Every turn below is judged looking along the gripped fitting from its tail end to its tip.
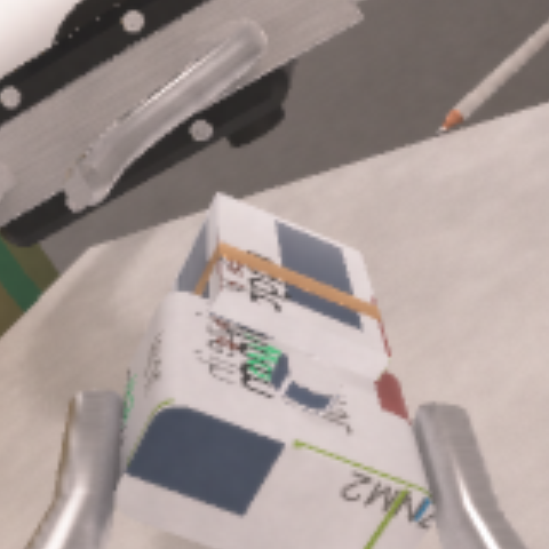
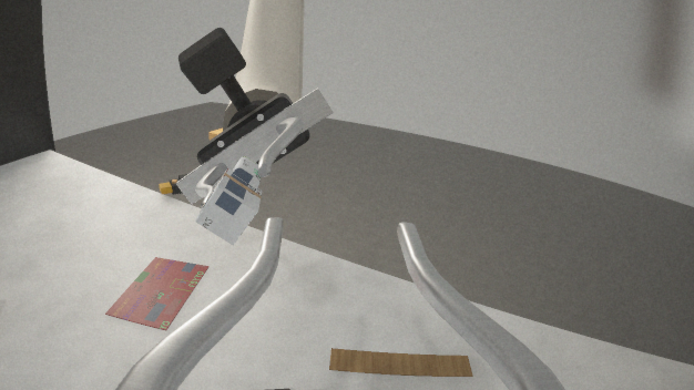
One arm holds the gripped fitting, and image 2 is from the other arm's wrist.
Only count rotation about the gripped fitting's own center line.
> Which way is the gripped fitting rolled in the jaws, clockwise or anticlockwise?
Clockwise
